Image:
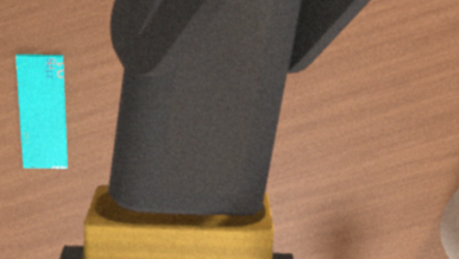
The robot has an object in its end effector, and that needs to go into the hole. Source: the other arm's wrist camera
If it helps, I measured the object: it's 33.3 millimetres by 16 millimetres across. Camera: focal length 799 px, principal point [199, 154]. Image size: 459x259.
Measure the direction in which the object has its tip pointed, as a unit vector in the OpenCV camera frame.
[-0.15, 0.95, 0.26]
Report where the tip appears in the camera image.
[185, 202]
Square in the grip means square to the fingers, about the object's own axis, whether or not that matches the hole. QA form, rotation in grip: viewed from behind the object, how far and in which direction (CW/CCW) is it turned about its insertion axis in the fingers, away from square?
24° CW
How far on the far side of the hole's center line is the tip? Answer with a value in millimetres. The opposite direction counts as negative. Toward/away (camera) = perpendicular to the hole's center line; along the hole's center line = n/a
-3
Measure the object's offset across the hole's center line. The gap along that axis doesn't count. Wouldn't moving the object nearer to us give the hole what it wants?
No
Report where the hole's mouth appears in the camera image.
[180, 206]
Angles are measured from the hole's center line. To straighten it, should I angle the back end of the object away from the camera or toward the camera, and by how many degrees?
Toward the camera, 4 degrees
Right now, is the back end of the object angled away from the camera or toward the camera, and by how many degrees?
Away from the camera, 4 degrees
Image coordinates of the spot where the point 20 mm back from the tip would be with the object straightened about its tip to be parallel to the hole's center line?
[188, 112]
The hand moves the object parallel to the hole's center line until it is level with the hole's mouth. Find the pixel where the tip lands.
[185, 212]
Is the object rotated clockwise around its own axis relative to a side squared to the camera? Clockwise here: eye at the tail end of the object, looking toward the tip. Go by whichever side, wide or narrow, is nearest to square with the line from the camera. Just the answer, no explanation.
no
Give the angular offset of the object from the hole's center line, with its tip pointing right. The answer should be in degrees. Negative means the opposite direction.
-7
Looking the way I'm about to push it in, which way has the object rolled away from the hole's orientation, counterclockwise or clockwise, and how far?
Counterclockwise, 17°.
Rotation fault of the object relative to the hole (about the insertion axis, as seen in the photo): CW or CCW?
CCW
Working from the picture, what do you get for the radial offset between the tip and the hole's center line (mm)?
3
